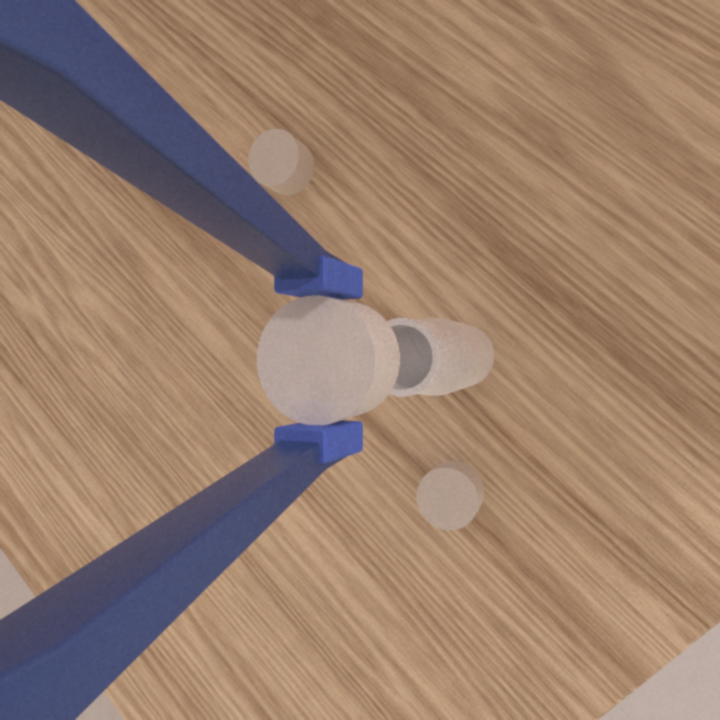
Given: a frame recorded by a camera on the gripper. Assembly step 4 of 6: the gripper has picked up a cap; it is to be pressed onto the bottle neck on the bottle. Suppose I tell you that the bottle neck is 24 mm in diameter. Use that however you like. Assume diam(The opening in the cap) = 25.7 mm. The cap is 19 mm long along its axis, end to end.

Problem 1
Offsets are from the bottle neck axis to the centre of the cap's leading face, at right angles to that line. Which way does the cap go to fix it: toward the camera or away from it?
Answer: Toward the camera, 4 mm.
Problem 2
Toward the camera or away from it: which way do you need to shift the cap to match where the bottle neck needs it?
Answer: Toward
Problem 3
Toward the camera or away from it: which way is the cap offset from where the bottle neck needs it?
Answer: Away
